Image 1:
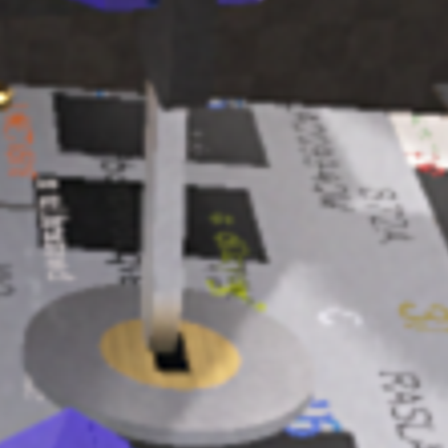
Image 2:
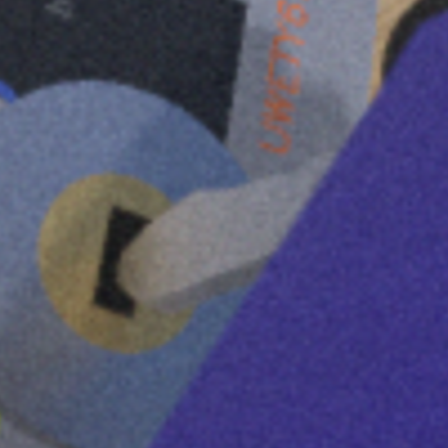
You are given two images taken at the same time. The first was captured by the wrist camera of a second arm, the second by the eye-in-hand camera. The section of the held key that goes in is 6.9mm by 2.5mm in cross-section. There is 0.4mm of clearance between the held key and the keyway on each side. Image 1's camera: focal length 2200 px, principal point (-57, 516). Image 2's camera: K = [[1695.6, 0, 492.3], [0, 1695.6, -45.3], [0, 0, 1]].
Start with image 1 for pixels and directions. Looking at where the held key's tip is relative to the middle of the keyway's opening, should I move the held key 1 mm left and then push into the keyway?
Not yet. That move goes the wrong way. Swing the held key's back end 6 degrees right, pivoting on its tip. Twist it 4 degrees clockwise, as seen from its back end. Move the held key 1 mm right. Then guide it straight in.
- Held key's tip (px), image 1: (159, 346)
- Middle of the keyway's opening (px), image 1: (169, 353)
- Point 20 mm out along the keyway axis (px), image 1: (202, 154)
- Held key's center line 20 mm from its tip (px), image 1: (167, 146)
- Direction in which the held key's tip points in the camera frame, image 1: [0.02, 0.83, 0.56]
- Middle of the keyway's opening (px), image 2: (122, 261)
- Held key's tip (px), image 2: (134, 272)
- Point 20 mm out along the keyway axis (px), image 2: (288, 167)
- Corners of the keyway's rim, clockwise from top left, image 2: (111, 203), (151, 219), (133, 320), (91, 305)
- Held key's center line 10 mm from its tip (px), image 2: (226, 234)
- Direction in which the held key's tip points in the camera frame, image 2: [-0.73, 0.36, 0.58]
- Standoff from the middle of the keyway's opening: 0 mm
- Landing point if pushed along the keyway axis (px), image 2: (131, 273)
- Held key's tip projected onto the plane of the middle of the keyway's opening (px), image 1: (159, 348)
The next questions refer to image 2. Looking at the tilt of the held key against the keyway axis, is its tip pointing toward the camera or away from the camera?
Toward
